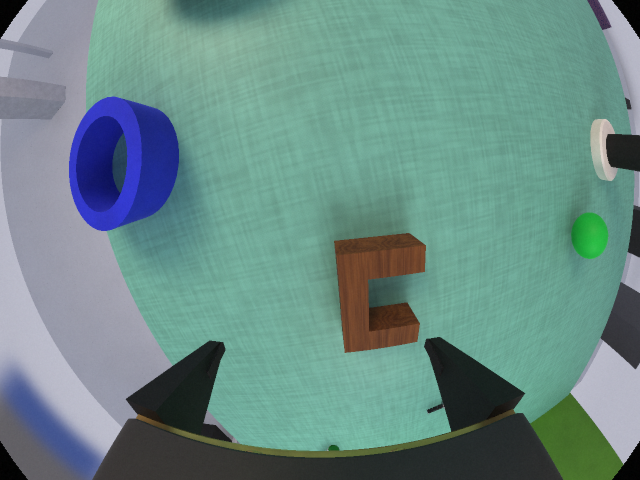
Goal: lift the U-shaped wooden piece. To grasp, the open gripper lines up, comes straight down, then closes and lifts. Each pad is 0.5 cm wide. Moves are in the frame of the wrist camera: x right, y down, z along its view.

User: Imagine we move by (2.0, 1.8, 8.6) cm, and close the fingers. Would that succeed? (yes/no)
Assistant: no

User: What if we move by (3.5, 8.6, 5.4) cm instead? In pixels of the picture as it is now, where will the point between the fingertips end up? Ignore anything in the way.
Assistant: (366, 408)
